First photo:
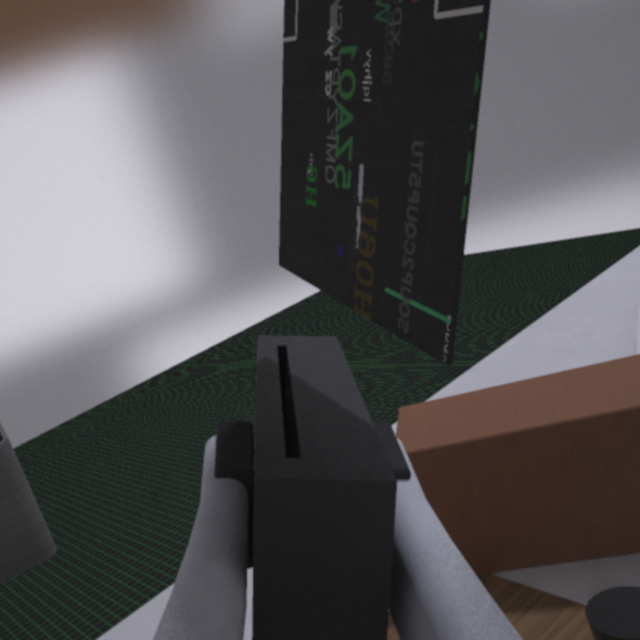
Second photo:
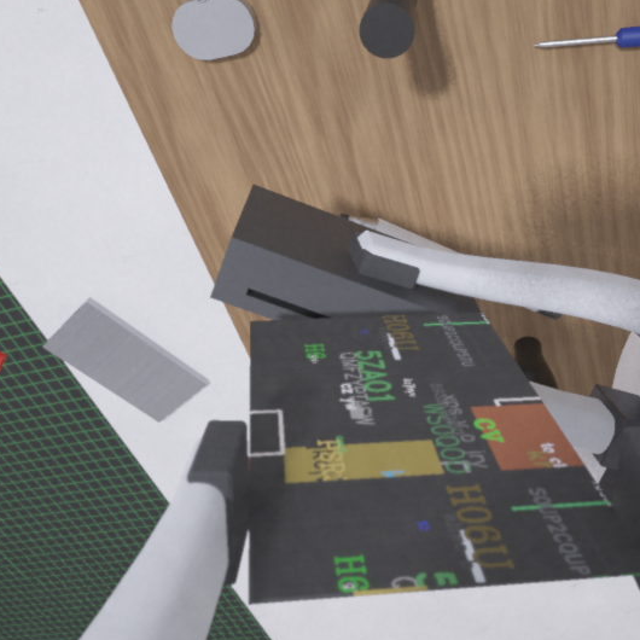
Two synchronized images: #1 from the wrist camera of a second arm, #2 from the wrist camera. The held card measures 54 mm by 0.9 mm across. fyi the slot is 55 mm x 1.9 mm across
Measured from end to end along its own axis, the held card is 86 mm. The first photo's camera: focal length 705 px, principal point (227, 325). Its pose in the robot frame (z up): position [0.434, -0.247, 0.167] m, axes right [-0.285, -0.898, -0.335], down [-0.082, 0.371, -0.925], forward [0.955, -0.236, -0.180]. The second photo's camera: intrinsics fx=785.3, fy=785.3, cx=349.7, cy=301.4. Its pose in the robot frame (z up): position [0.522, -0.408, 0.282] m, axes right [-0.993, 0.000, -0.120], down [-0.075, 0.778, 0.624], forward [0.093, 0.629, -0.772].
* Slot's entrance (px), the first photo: (286, 388)
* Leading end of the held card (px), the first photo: (346, 304)
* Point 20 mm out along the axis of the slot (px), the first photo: (289, 266)
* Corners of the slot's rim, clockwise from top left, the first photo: (277, 345), (286, 345), (301, 456), (285, 456)
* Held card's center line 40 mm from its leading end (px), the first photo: (361, 29)
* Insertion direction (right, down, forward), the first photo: [0.00, 0.97, 0.23]
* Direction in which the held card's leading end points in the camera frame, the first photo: [0.00, 0.95, 0.32]
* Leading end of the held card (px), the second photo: (368, 318)
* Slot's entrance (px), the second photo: (351, 328)
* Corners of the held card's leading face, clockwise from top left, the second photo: (256, 320), (476, 312), (476, 315), (256, 324)
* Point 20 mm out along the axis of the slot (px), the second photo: (353, 362)
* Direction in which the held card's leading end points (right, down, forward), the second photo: [-0.11, -0.39, 0.91]
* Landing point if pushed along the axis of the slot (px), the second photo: (365, 296)
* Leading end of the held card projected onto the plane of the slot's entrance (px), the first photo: (342, 389)

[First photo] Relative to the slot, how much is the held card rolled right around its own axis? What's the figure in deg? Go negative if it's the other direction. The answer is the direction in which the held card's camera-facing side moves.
+21

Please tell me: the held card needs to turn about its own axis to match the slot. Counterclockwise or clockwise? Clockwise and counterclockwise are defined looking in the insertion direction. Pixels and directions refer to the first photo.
Clockwise

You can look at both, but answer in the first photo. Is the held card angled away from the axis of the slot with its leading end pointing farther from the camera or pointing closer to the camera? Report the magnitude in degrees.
Farther, 5°
